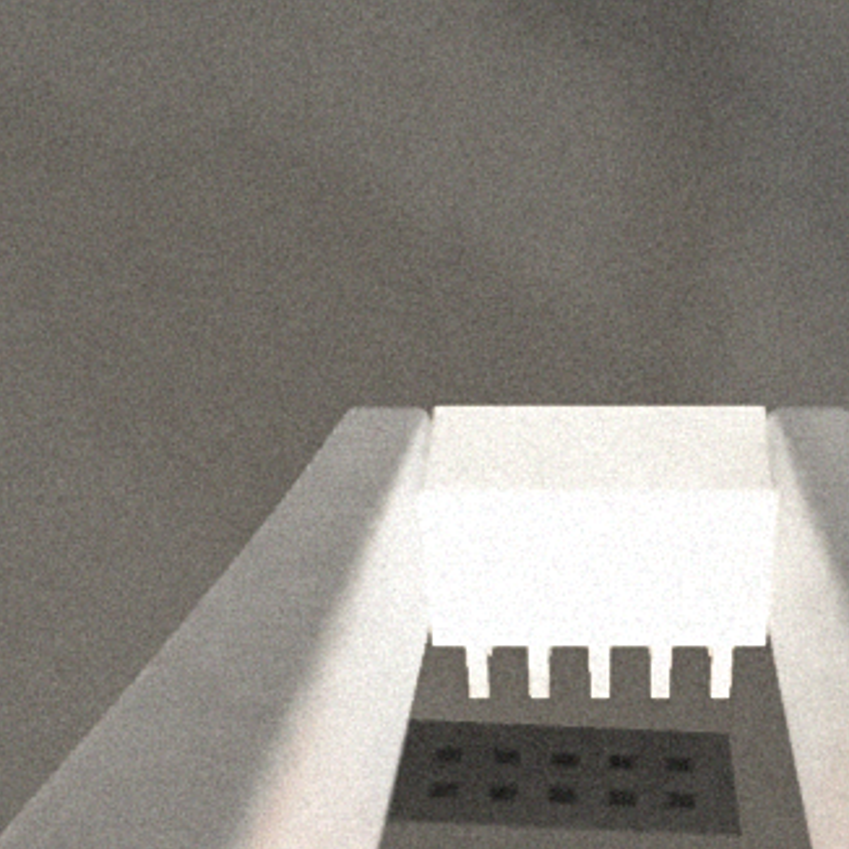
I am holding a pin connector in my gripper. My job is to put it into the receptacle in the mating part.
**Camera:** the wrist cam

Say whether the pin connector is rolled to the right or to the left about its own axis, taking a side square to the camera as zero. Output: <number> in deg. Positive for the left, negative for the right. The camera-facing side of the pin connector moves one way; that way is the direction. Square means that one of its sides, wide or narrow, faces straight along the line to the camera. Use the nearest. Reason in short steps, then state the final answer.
Across its leading end, its midline runs from (473, 669) to (726, 669)
Square to the camera, that would run from (473, 670) to (726, 668)
So it's rolled about 1° to the left
Answer: +1
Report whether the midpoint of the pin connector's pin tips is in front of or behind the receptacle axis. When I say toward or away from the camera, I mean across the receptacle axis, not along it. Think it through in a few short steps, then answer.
Leading end at (600, 669), receptacle at (563, 774)
Gap along the axis ≈ 9.1 mm
Pushed straight in, it lands at (594, 756)
Its miss has a component of 19.8 px away from the viewer
Scale that way ≈ 6.87 px/mm
Offset = 19.8 / 6.87 = 2.9 mm
Answer: Behind
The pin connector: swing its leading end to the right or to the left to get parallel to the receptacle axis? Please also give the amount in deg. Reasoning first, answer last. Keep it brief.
Leading end at (600, 669)
20 mm back along its center line: (598, 489)
If it were straight, that would be at (613, 458)
The difference has a component of 13.0 px to the left
At about 12.55 px/mm, that's 13.0 / 12.55 = 1.0 mm
Its tail end leans asin(1.0 / 20) = 3° that way, so its leading end points to the right
Answer: Left, 3°
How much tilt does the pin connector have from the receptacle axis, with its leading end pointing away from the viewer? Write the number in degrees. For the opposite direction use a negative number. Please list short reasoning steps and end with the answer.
If it were straight, the pin connector would be seen about 58° from end-on
It's seen about 44° from end-on
Its tail end leans 58 - 44 = 14° toward the viewer, so its leading end points away from the viewer
Answer: +14
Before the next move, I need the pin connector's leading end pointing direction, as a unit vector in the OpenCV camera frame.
[0.00, 0.80, 0.60]
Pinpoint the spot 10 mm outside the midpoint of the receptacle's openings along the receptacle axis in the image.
(568, 676)
